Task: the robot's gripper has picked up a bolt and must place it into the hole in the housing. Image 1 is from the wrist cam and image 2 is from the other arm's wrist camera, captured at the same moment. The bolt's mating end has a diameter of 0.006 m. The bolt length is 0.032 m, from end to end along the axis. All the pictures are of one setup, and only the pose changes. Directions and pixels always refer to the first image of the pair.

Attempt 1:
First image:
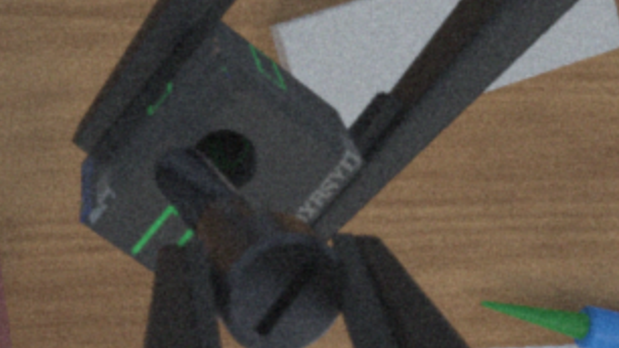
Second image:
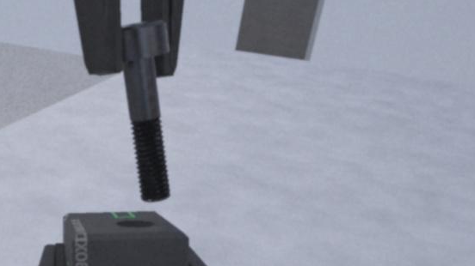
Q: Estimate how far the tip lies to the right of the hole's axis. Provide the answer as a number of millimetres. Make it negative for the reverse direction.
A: -4.8

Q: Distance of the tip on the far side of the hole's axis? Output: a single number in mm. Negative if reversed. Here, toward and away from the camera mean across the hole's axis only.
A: -1.8
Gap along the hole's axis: 4.6 mm

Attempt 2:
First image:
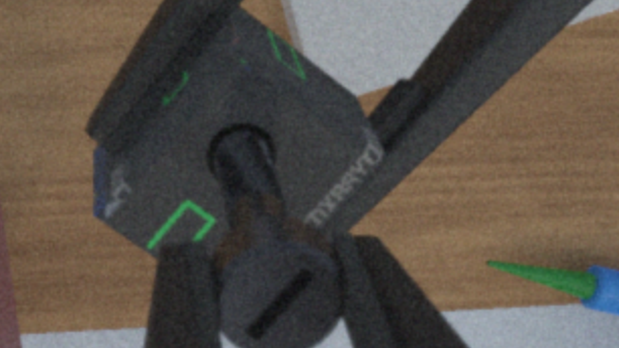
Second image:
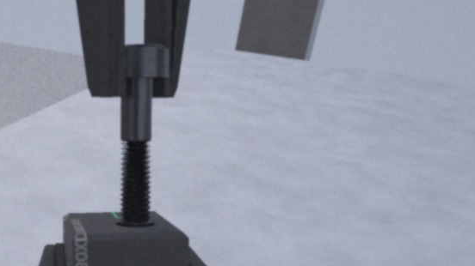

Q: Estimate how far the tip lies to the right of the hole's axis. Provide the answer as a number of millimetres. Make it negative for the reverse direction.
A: 0.0

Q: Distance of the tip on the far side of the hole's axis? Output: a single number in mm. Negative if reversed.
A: 0.0

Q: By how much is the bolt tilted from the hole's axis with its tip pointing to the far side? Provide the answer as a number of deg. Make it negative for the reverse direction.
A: 0
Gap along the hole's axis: 0.2 mm

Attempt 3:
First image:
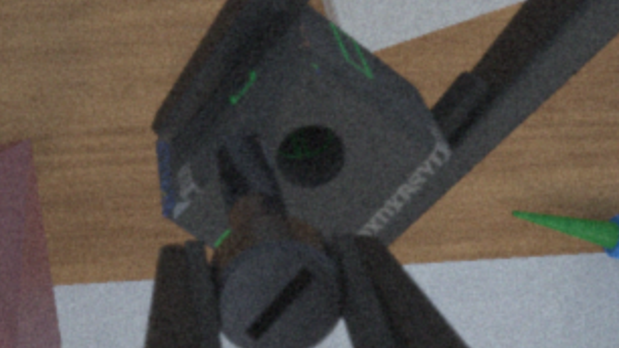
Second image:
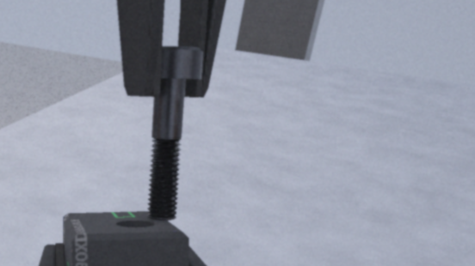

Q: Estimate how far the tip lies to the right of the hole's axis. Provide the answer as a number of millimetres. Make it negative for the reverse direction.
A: -7.0

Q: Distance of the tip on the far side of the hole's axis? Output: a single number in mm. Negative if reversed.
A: -2.4

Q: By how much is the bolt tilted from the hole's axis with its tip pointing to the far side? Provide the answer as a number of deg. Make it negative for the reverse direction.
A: 3
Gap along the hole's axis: 0.3 mm

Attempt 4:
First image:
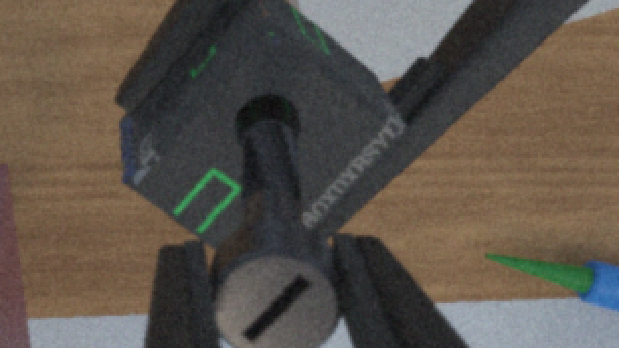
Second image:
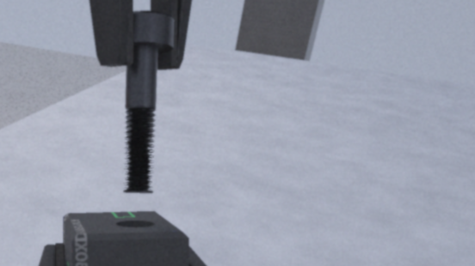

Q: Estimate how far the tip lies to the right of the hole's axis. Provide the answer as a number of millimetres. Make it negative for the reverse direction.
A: -0.4

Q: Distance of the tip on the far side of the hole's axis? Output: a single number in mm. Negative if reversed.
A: -0.4

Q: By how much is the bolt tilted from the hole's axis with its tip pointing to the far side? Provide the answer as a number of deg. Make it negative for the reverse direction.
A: -1
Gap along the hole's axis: 5.9 mm
